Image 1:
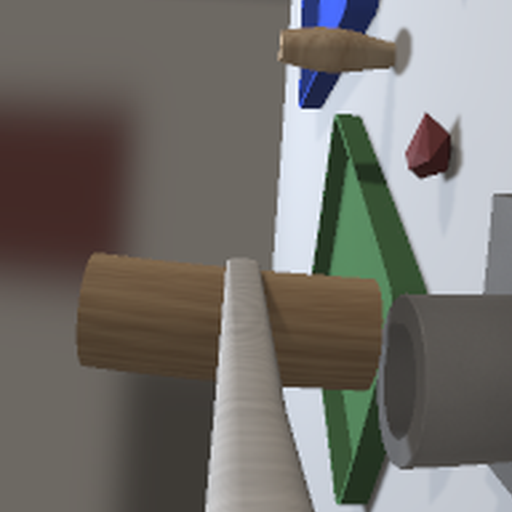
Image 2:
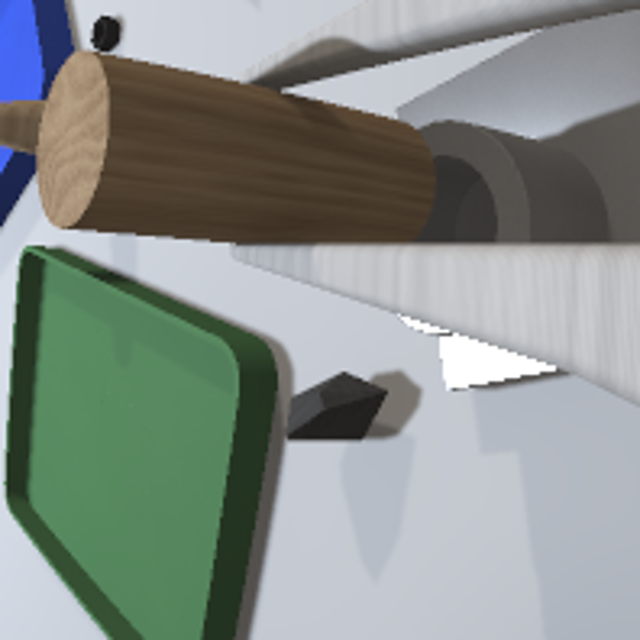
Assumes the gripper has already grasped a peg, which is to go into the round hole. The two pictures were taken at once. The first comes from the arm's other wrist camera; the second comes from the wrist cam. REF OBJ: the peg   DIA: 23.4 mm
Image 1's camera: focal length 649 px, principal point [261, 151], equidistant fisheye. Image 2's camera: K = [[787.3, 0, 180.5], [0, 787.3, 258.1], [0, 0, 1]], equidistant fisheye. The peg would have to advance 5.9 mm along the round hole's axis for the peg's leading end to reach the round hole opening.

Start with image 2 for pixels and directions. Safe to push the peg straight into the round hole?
No. Shift the peg 6 mm toward the bottom of the picture and 8 mm nearer to the camera. Then slide it straight in.
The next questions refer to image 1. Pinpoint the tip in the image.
[368, 334]
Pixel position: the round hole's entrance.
[398, 381]
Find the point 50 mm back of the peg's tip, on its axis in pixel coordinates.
[122, 313]
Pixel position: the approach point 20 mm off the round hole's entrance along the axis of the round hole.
[300, 380]
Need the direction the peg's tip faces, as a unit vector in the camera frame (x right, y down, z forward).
[0.99, 0.10, 0.05]
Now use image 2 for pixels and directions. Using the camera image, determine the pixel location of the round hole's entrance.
[439, 227]
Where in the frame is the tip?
[383, 187]
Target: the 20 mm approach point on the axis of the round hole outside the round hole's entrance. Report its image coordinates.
[354, 220]
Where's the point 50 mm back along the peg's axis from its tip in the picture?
[116, 145]
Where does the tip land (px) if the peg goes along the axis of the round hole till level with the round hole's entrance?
[406, 190]
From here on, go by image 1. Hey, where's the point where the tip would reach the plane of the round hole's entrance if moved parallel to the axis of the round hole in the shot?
[396, 335]
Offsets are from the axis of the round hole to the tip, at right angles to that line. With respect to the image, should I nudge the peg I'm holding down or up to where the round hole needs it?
down
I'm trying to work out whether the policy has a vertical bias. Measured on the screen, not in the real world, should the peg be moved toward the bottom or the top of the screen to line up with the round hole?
Bottom
